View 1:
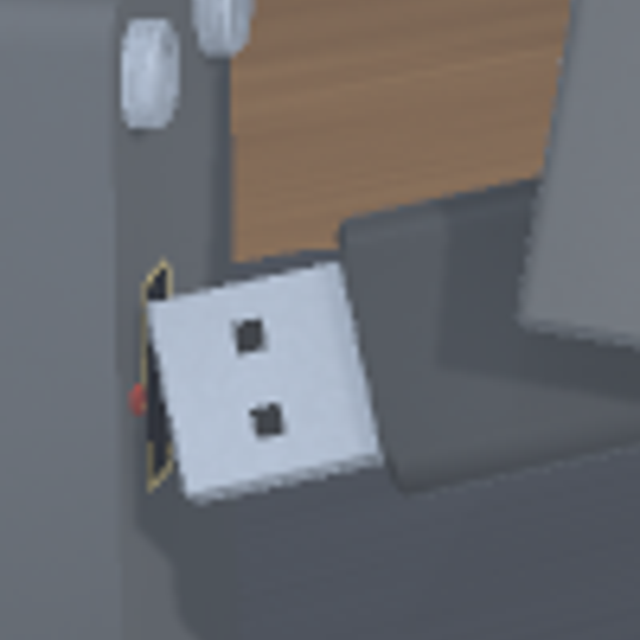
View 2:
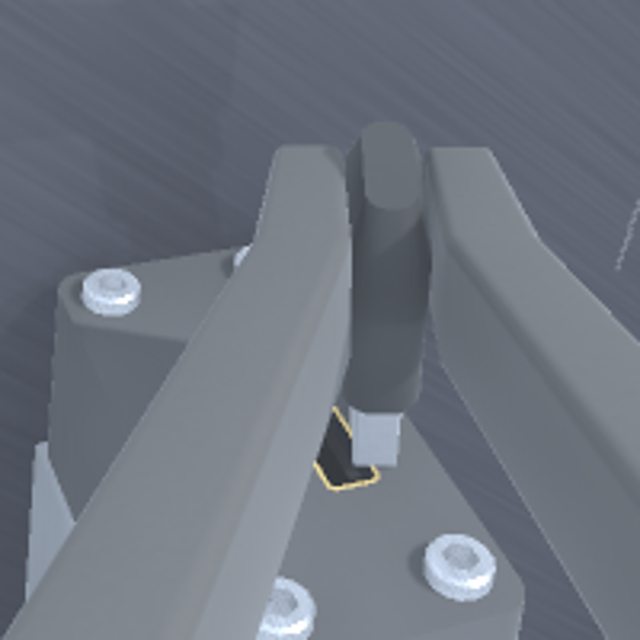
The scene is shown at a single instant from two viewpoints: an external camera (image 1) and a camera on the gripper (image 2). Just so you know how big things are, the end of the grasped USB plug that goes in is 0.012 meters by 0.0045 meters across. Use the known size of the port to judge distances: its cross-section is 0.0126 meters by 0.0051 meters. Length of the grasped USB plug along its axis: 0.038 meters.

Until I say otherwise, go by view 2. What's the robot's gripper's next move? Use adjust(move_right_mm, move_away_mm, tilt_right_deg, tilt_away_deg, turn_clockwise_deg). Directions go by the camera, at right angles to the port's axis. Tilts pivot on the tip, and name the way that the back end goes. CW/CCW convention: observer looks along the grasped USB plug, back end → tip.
adjust(-4.1, -2.8, 3, 17, -22)

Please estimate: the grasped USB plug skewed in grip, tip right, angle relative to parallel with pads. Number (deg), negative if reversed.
0
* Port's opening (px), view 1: [157, 375]
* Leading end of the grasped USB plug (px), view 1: [169, 404]
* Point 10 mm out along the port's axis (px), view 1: [322, 383]
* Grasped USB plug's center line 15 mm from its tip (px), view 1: [417, 349]
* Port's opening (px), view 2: [328, 441]
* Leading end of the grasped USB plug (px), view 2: [371, 415]
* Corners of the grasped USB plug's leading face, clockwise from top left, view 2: [348, 366], [389, 366], [396, 467], [352, 466]
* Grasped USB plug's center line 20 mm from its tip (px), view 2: [380, 291]
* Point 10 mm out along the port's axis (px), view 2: [339, 361]
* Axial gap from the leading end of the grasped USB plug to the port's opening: 1.9 mm
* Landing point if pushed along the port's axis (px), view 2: [369, 430]
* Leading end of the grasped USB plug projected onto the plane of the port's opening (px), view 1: [137, 402]
